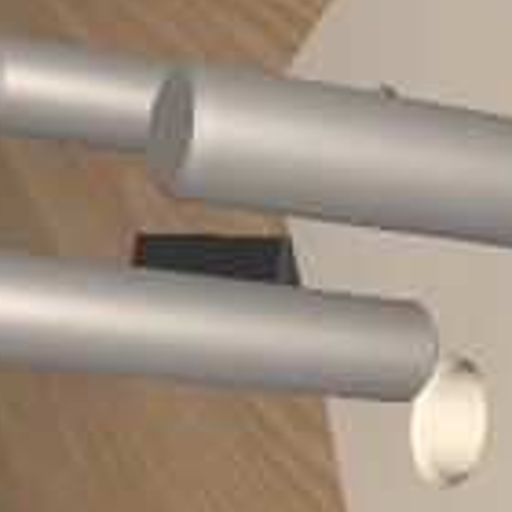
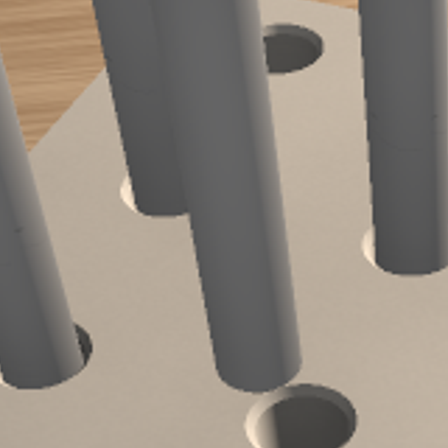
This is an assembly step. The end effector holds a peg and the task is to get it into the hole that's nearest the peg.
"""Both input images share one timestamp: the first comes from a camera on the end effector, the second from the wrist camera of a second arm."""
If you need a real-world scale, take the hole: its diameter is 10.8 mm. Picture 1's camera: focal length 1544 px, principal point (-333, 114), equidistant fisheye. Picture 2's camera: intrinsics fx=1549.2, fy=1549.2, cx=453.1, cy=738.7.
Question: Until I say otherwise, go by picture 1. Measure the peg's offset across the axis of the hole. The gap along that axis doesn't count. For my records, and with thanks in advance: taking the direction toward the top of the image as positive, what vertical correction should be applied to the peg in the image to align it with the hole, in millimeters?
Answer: -6.2 mm
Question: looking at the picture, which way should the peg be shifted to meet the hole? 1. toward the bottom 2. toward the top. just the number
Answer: 1
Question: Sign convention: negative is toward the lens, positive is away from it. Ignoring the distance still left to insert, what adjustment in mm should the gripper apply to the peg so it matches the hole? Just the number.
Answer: -1.2
